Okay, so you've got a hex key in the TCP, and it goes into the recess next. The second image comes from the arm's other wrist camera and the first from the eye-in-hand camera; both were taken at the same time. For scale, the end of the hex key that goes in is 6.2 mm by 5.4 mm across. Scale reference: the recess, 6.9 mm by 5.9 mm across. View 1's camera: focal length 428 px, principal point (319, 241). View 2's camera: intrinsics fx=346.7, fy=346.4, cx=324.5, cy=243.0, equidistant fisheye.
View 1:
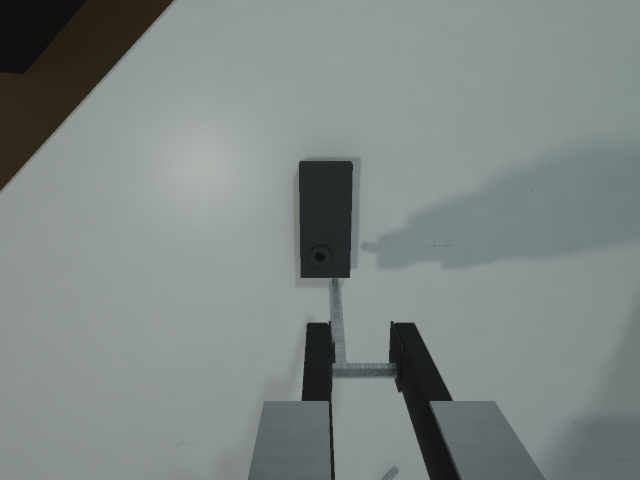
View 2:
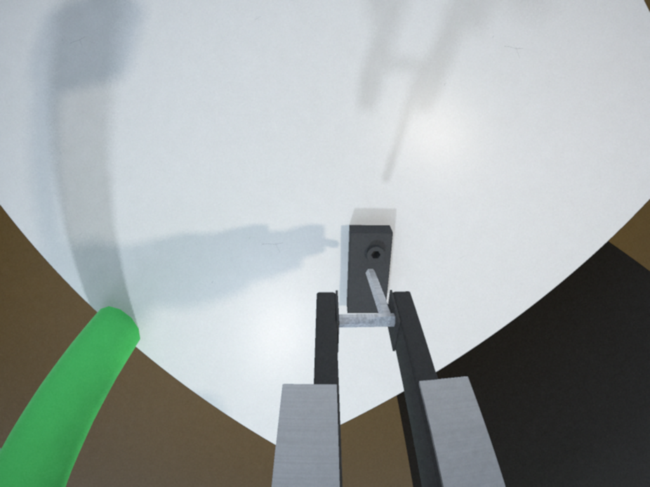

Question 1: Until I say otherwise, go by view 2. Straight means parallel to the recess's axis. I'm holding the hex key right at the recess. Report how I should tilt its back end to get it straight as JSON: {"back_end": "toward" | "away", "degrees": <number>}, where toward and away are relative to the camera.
{"back_end": "away", "degrees": 8}
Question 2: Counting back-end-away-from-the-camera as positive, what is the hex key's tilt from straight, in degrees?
-8 degrees
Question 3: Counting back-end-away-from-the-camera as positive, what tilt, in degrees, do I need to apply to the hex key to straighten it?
8 degrees
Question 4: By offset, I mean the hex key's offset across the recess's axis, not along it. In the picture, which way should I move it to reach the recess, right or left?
right
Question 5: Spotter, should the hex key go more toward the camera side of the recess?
No
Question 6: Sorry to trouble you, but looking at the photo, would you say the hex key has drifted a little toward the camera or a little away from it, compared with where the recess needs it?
toward
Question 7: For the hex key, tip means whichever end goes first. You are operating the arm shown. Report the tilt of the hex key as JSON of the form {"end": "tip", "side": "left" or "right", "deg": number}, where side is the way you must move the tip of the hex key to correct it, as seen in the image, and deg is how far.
{"end": "tip", "side": "right", "deg": 3}
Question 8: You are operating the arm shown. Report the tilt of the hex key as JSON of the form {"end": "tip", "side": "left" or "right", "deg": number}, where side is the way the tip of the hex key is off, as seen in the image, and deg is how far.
{"end": "tip", "side": "left", "deg": 3}
